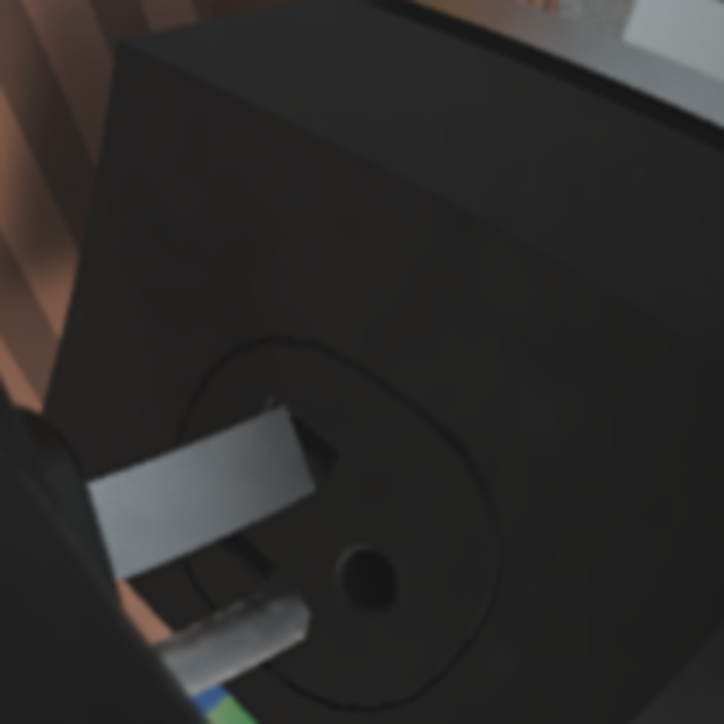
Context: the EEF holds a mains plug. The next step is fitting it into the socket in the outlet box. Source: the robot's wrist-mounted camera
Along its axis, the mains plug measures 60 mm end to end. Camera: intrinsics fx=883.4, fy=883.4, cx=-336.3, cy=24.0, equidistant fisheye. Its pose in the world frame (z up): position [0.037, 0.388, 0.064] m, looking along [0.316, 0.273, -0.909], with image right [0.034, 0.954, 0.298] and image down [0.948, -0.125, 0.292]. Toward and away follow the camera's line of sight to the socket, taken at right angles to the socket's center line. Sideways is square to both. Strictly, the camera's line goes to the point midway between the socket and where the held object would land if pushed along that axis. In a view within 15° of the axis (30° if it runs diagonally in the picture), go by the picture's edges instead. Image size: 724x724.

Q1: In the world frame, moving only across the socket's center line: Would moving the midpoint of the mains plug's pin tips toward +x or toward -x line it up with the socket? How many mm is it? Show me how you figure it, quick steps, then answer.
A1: Move toward the bottom of the picture ≈ 2.1 mm, along [0.31, 0.00, 0.95]
Move further from the camera ≈ 0.4 mm, along [0.95, 0.00, -0.31]
x: 2.1 × 0.31 + 0.4 × 0.95 = 1.0 mm
=> +x, 1.0 mm
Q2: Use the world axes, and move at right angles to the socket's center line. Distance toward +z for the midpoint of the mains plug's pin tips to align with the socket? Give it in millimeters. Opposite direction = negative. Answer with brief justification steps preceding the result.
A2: Move toward the bottom of the picture ≈ 2.1 mm, along [0.31, 0.00, 0.95]
Move further from the camera ≈ 0.4 mm, along [0.95, 0.00, -0.31]
z: 2.1 × 0.95 + 0.4 × -0.31 = 1.9 mm
=> +1.9
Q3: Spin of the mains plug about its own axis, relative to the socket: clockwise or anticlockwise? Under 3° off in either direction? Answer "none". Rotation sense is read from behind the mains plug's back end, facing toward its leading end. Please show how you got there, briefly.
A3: Across its leading end, its midline runs from x=235, y=436 to x=300, y=638
Matched to the socket, that would run from x=212, y=464 to x=331, y=616
So it's rolled about 30° clockwise
=> Clockwise
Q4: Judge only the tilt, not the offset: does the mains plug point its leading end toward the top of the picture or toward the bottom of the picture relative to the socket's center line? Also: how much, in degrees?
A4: Down, 9°
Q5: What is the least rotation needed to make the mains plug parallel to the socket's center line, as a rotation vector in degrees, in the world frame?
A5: [-11, 0, -3]
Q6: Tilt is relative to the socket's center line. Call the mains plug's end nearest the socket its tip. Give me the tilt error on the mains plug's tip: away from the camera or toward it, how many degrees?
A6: Toward the camera, 7°
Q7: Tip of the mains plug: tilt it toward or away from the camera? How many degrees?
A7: Away, 7°
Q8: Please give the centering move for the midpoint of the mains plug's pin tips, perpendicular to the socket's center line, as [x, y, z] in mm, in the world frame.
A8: [1.0, 0.0, 1.8]
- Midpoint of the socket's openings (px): x=313, y=535
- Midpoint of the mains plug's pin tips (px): x=269, y=536
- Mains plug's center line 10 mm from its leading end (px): x=156, y=589
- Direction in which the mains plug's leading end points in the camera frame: [0.99, -0.13, 0.08]
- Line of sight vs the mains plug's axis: 55°
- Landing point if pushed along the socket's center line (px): x=302, y=512
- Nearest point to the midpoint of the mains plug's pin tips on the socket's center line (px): x=281, y=561
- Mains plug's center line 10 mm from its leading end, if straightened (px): x=174, y=603
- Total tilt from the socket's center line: 11°
